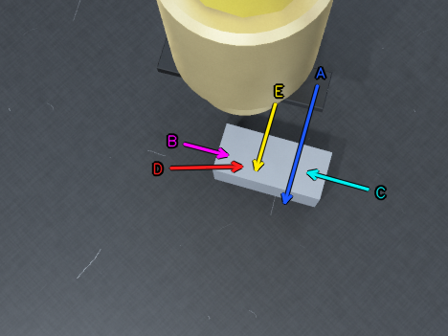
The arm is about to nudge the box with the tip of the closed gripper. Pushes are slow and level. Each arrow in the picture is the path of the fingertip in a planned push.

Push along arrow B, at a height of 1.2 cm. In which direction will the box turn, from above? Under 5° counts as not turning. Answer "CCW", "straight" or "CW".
straight
